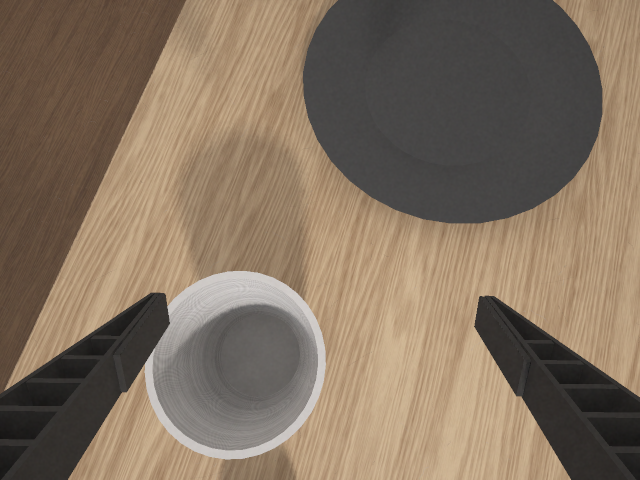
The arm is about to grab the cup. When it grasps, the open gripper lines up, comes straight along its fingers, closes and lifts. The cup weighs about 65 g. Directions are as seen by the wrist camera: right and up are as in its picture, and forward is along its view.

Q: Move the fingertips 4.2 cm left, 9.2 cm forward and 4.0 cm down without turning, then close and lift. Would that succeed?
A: Yes.
